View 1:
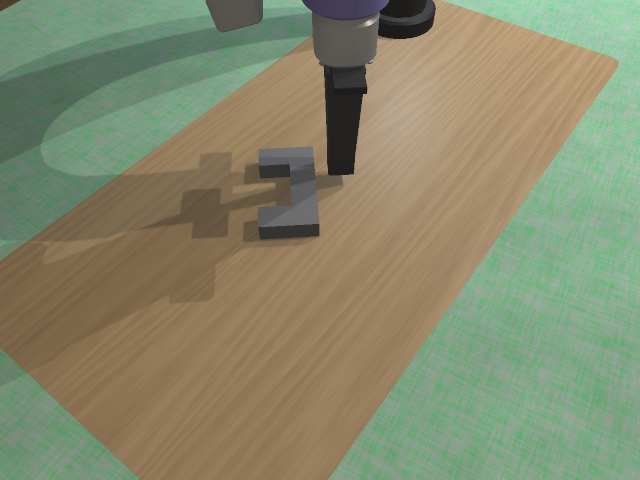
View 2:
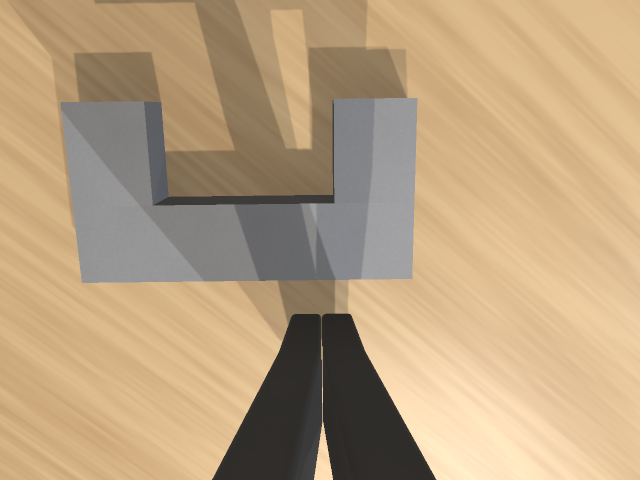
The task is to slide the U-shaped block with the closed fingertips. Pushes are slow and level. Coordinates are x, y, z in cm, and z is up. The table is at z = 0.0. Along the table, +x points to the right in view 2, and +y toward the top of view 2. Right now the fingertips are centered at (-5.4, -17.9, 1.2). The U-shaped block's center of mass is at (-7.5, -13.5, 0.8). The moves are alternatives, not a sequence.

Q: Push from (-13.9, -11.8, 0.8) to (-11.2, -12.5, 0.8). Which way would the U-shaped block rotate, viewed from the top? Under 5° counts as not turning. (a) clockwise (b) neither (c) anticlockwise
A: b

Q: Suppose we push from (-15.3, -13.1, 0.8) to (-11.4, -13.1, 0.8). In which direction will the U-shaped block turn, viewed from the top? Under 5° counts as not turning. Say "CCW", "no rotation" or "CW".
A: no rotation

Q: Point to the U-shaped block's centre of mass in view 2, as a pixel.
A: (247, 205)

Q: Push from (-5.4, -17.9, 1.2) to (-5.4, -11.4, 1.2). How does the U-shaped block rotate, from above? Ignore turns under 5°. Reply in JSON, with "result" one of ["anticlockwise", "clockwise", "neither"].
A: {"result": "anticlockwise"}

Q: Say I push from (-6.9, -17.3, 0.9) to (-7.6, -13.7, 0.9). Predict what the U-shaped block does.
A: It slides along with almost no turn.

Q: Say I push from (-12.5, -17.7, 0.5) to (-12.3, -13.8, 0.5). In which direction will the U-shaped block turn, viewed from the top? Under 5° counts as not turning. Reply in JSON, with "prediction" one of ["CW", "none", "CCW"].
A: {"prediction": "CW"}

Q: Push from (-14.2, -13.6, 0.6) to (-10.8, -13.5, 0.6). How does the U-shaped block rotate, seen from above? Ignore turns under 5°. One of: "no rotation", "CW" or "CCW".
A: no rotation

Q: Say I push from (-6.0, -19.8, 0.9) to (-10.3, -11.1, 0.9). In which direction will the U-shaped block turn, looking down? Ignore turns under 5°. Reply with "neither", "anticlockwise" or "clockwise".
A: clockwise

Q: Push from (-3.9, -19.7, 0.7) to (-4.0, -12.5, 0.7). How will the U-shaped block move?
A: It slides, and turns counterclockwise by about 35° (seen from above).

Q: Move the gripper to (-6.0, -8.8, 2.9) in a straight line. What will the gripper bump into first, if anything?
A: The U-shaped block
